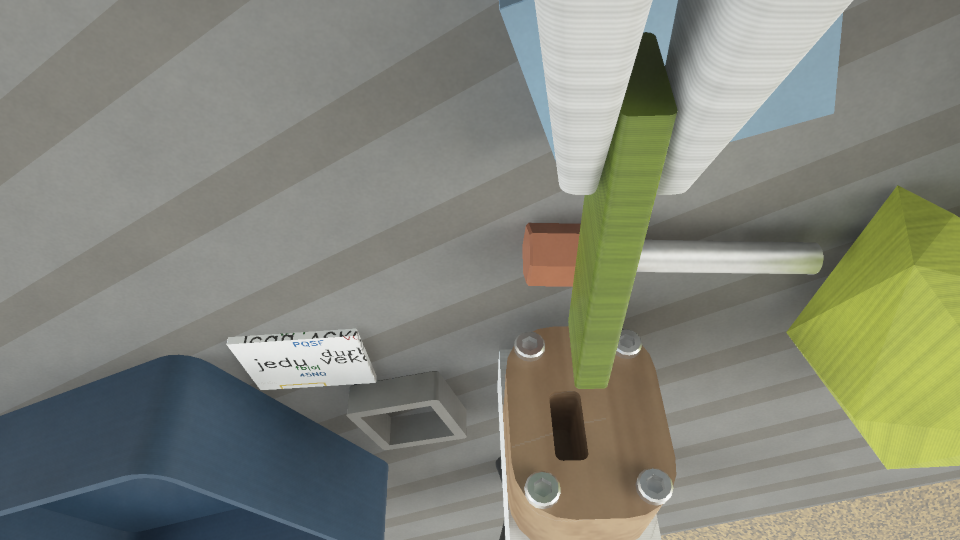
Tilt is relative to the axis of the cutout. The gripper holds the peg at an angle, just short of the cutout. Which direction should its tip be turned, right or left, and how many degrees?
Left, 2 degrees
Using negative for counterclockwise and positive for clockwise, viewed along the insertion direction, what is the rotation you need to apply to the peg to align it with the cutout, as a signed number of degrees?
-2°
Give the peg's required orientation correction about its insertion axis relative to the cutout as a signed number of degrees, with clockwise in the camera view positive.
-2°
